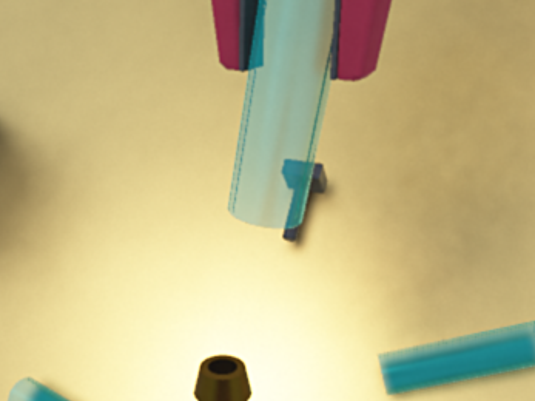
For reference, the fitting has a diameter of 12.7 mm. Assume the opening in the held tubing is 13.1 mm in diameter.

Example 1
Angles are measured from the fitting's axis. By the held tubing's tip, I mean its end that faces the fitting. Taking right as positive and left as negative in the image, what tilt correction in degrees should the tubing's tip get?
8.5°
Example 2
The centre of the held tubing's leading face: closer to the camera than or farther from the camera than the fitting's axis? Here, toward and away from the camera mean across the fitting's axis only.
Farther
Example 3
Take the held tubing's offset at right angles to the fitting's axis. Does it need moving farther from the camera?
No.
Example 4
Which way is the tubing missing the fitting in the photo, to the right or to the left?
It's missing it to the right.
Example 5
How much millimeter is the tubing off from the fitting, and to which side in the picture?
8.3 mm to the right
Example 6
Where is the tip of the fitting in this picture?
[222, 366]
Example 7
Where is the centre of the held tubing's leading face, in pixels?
[264, 215]
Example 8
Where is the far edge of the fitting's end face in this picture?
[223, 354]
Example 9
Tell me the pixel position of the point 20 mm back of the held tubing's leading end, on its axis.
[282, 115]
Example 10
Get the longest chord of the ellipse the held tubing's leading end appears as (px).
75
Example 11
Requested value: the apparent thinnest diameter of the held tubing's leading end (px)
25
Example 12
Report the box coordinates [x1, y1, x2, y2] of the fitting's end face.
[198, 354, 246, 379]
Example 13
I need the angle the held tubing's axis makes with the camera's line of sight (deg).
70.8
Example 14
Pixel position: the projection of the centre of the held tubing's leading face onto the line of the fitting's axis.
[221, 237]
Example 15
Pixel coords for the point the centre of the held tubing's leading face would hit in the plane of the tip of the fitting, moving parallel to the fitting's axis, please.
[261, 337]
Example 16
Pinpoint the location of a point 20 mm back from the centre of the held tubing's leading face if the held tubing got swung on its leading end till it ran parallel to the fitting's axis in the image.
[267, 114]
